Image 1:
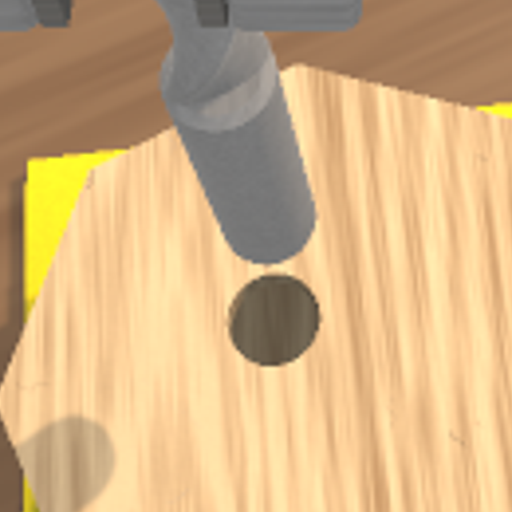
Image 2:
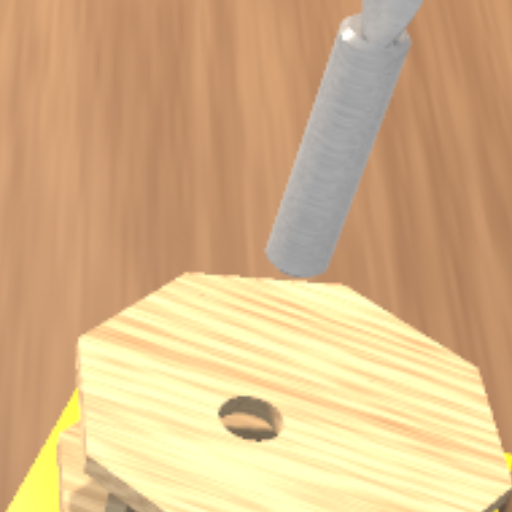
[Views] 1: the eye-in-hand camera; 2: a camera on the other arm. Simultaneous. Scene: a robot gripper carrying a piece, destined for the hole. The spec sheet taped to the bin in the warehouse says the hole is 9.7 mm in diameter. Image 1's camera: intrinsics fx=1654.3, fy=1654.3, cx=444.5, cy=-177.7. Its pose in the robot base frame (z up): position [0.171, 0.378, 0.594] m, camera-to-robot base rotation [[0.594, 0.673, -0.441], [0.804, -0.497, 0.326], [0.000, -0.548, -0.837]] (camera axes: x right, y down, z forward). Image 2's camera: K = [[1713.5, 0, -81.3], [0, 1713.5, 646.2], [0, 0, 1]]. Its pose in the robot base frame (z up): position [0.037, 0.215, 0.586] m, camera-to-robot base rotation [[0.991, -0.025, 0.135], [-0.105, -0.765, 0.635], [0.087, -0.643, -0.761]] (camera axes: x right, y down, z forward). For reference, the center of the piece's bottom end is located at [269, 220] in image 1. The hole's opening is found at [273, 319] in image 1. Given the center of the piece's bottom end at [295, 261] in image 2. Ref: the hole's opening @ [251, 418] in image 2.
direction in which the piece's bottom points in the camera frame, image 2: [-0.11, 0.61, 0.78]

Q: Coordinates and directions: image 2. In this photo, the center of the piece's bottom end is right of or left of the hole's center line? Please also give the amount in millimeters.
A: left, 0.7 mm
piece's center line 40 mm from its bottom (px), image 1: [206, 42]
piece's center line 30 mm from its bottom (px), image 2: [364, 64]
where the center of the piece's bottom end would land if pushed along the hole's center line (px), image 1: [292, 308]
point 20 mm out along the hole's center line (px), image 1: [255, 256]

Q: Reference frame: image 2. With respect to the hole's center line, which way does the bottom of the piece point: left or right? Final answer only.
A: left

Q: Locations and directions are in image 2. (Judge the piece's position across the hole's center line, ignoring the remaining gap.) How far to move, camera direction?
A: 2.1 mm toward the camera.

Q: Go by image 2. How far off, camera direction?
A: 2.1 mm too far from the camera.
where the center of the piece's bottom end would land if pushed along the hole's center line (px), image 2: [249, 408]
